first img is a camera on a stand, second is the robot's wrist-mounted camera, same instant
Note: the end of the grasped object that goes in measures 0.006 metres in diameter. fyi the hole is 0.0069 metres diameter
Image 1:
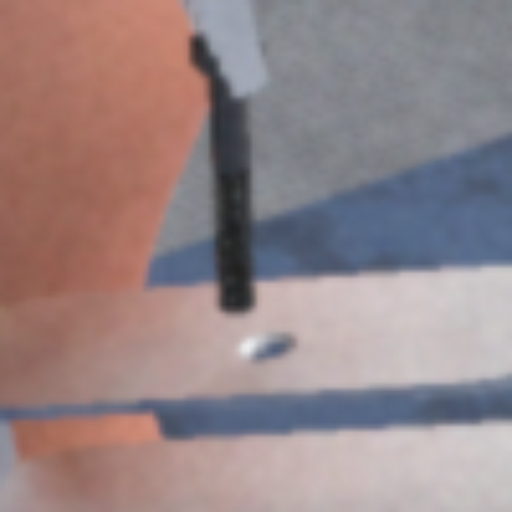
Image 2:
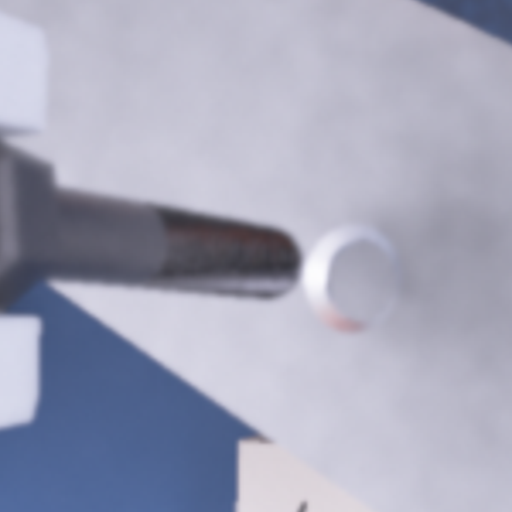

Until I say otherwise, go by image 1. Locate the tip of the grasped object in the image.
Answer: (237, 307)

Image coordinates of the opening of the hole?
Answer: (268, 346)

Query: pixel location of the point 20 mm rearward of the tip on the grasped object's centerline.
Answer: (231, 183)

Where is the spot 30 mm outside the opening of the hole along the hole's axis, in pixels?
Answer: (232, 165)

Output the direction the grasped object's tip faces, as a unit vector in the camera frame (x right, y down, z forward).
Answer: [0.03, 0.89, 0.45]

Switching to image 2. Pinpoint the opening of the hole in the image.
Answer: (352, 279)

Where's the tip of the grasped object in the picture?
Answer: (271, 263)

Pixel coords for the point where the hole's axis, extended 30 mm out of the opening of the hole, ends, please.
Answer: (128, 248)

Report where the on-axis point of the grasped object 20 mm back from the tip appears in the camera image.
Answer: (148, 246)

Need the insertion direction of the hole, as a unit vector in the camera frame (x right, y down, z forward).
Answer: [0.55, -0.02, 0.84]

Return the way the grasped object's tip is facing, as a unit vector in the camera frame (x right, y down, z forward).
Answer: [0.43, -0.05, 0.90]

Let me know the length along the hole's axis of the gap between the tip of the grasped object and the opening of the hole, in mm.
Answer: 7.2 mm

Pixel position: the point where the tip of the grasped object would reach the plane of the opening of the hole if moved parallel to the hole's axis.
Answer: (317, 269)

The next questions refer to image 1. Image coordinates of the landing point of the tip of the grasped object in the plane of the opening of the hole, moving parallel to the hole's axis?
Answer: (245, 350)

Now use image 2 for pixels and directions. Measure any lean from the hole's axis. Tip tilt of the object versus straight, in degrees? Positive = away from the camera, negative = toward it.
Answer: +8°

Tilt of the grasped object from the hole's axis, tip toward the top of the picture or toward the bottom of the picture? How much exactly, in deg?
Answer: 0°

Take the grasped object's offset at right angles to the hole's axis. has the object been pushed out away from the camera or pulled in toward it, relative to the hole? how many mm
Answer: pushed out away from the camera, 3.5 mm

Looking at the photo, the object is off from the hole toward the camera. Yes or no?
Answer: No
